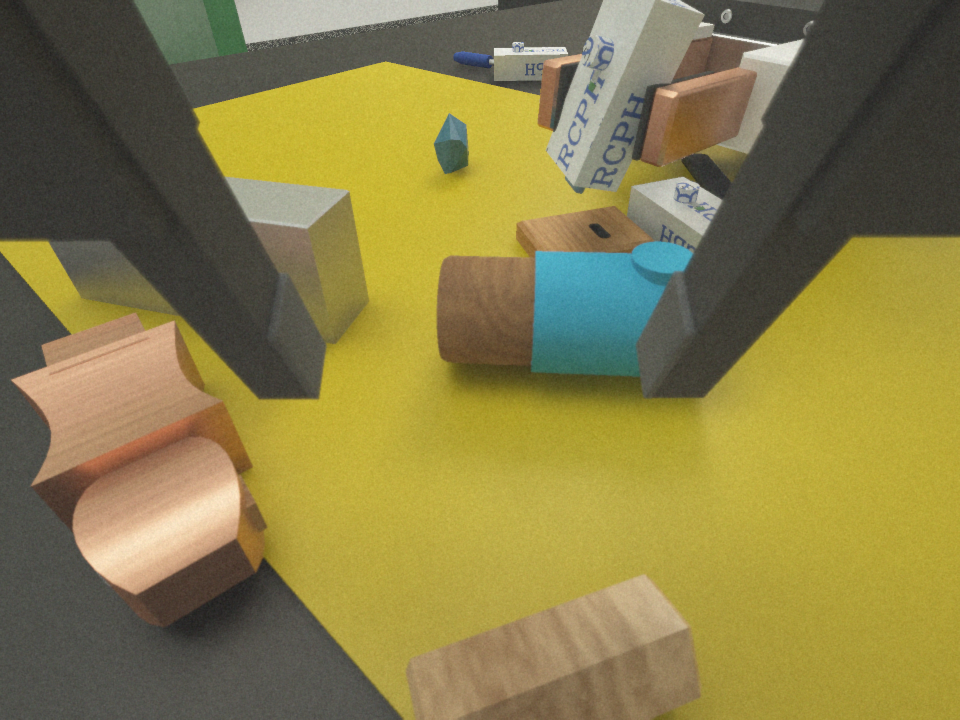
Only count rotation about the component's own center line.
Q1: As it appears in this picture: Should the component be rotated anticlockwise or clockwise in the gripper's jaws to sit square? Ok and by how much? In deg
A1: Anticlockwise, 24°

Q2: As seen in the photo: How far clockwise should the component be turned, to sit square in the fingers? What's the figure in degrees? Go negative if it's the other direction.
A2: -24

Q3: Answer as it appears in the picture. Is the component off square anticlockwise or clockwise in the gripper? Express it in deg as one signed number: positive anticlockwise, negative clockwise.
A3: -24
